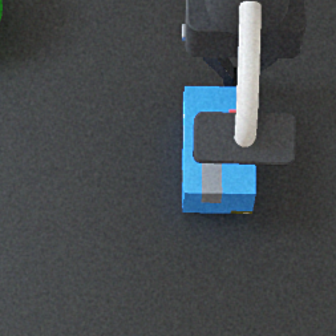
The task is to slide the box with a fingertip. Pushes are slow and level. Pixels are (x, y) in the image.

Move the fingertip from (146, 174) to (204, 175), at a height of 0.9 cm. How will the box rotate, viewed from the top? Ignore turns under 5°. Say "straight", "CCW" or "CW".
CCW

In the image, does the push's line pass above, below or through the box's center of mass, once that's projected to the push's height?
Below it

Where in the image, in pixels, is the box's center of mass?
(218, 149)

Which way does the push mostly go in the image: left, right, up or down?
right
